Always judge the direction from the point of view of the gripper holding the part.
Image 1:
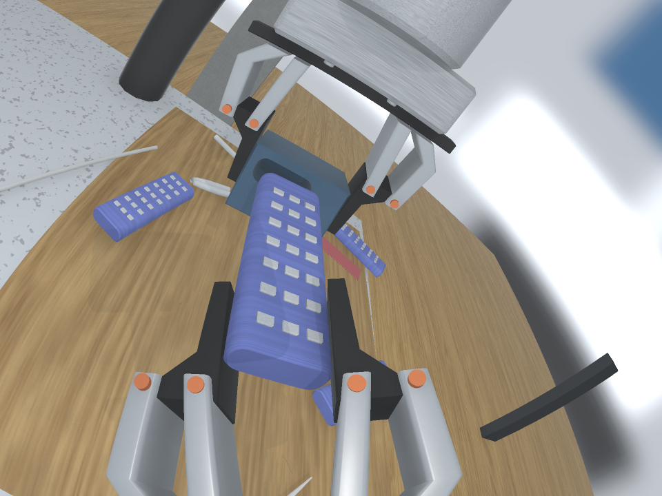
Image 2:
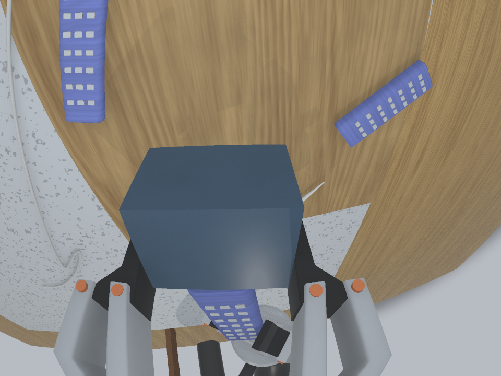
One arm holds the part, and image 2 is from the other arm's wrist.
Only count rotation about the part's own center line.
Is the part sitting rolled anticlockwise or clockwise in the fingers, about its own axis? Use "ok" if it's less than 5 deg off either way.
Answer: Clockwise
